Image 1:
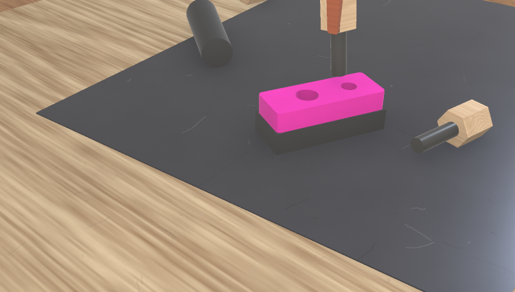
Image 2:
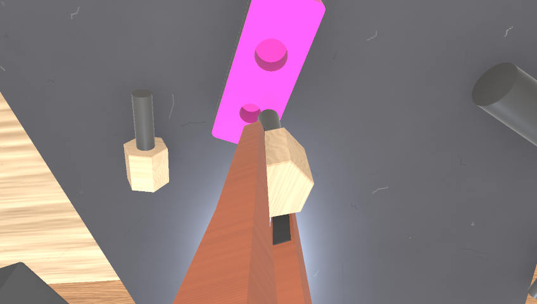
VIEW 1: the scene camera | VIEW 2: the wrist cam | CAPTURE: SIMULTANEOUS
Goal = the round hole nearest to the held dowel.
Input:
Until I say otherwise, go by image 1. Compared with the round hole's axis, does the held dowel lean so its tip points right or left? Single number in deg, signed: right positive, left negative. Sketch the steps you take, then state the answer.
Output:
Tip at (338, 73)
20 mm back along its center line: (338, 46)
If it were straight, that would be at (340, 46)
The difference has a component of 2.4 px left
At about 1.49 px/mm, that's 2.4 / 1.49 = 1.6 mm
Its tail end leans asin(1.6 / 20) = 5° that way, so its tip points right
Answer: 5
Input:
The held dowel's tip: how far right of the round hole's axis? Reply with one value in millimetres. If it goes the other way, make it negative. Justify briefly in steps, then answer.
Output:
Tip at (338, 73), round hole at (348, 86)
Gap along the axis ≈ 6.4 mm
Pushed straight in, it lands at (338, 81)
Its miss has a component of 11.1 px left
Scale that way ≈ 1.46 px/mm
Offset = 11.1 / 1.46 = 7.6 mm
Answer: -7.6
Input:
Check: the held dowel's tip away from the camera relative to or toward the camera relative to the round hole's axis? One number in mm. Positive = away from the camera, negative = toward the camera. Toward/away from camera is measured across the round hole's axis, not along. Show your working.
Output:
Image 1: tip at (338, 73), round hole at (348, 86)
Image 2: tip at (268, 119), round hole at (250, 113)
Let g be the gap along the axis, d the offset away from image 1's camera, and s the offset to the right in image 1
s ≈ -7.6 mm
In image 1 it looks 8.3 mm out along the axis: 0.89 g + 0.45 d = 8.3
In image 2 it looks 9.4 mm across the axis (right is positive): 0.71 d - 0.71 s = 9.4
Solving: g = 6.5 mm, d = 5.6 mm
Answer: 5.6
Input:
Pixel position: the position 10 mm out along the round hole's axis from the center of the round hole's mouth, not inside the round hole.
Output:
(350, 73)
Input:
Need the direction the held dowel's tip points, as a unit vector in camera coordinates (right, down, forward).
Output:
[0.07, 0.85, 0.53]
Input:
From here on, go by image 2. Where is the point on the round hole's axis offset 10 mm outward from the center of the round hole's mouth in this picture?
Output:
(249, 122)
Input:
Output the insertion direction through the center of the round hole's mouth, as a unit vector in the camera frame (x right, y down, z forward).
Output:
[0.01, -0.54, 0.84]
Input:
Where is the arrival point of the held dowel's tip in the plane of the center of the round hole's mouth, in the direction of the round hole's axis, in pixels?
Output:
(268, 113)
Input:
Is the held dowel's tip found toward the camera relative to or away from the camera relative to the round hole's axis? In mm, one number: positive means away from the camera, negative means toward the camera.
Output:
-0.9
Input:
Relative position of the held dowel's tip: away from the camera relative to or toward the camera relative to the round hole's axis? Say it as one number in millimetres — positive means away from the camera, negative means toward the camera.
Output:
-0.9
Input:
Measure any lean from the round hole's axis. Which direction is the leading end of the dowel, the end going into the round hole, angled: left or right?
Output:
left
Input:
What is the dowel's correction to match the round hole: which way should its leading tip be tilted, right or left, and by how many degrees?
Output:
Right, 3 degrees
